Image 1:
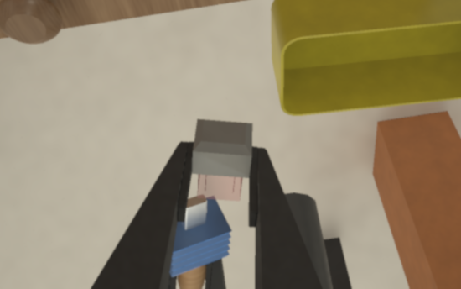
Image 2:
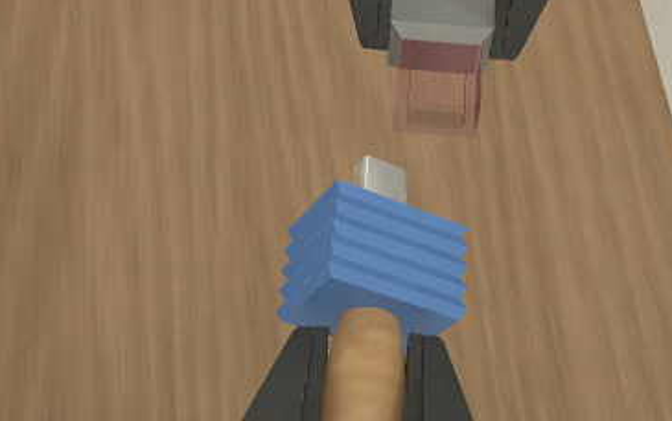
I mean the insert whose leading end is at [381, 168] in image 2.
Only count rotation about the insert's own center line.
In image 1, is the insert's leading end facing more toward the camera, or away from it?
toward
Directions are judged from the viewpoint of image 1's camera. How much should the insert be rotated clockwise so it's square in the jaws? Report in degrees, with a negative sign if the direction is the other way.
27
